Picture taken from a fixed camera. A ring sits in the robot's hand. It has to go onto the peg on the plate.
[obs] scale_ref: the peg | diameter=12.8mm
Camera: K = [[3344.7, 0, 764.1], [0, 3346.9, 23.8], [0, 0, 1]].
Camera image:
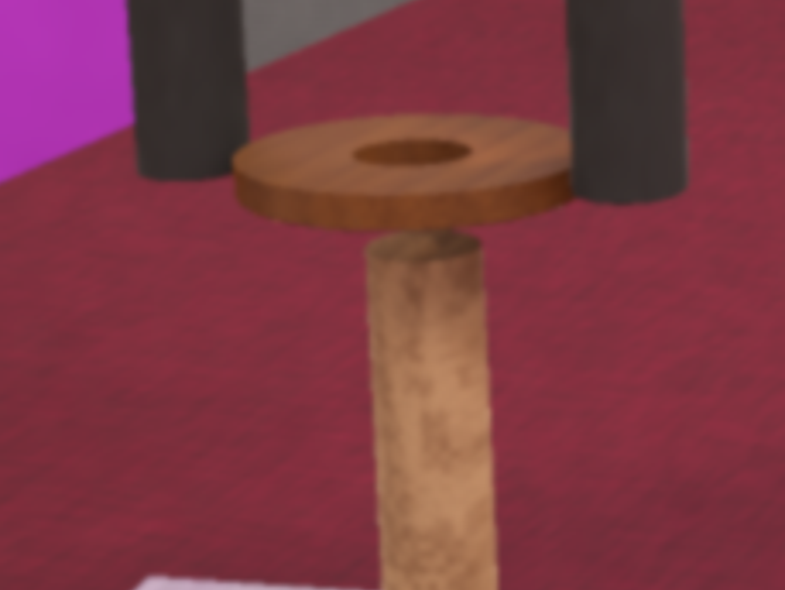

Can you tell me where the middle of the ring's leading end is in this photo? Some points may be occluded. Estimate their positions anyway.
(413, 188)
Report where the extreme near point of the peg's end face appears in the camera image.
(424, 261)
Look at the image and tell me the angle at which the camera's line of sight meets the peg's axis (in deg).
74.1°
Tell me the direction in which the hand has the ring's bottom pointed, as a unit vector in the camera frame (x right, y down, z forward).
[0.01, 0.98, 0.19]
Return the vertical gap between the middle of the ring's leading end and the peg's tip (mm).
7 mm
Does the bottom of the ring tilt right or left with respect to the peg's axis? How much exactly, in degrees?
Left, 0.9°
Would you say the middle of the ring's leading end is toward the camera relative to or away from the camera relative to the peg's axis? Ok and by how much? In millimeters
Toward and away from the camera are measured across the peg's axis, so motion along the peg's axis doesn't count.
0 mm
